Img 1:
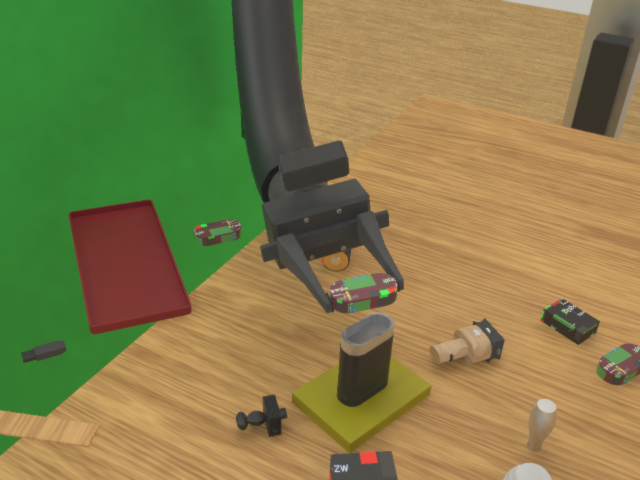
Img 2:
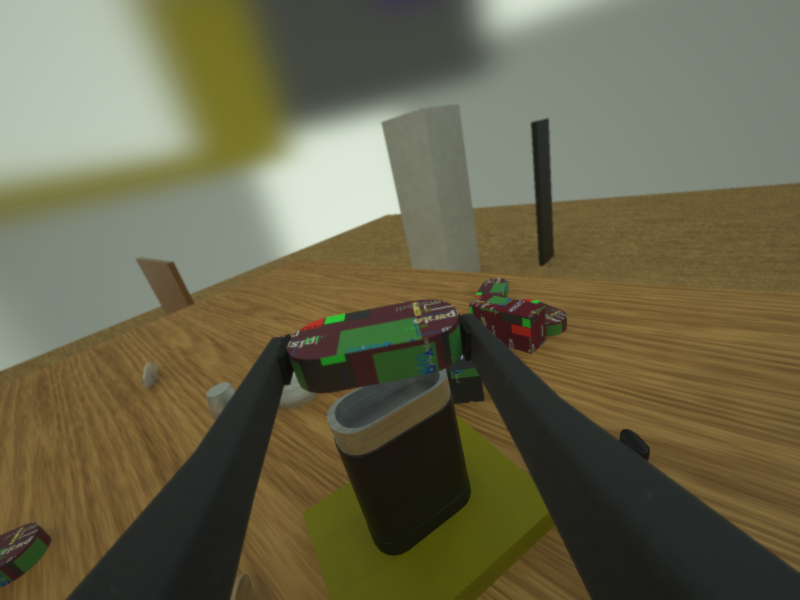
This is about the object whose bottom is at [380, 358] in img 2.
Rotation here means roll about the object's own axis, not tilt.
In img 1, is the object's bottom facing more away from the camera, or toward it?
away
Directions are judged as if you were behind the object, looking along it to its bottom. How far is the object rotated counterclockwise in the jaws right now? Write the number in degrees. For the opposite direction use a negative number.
-2
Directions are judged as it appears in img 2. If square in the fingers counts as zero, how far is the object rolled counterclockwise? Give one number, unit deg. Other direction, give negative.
-2
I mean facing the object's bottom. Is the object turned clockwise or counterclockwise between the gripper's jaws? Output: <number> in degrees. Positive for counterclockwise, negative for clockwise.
+2
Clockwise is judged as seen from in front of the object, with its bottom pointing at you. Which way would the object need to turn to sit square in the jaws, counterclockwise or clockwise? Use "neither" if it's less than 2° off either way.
clockwise
